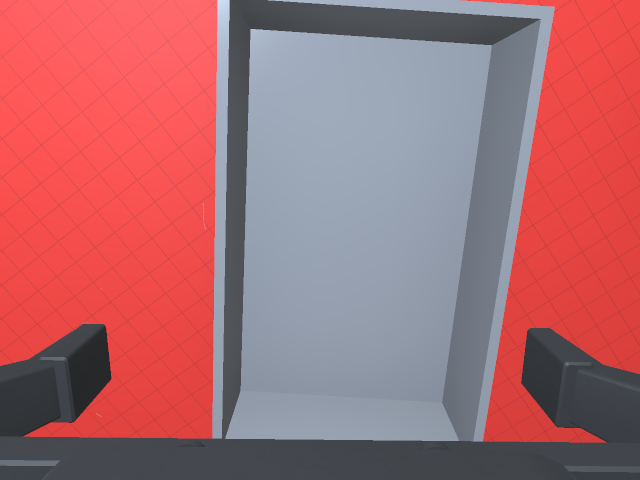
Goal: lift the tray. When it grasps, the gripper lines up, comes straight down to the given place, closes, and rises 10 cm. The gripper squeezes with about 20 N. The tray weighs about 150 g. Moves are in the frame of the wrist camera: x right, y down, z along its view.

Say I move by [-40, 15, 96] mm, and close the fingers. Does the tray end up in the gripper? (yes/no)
yes
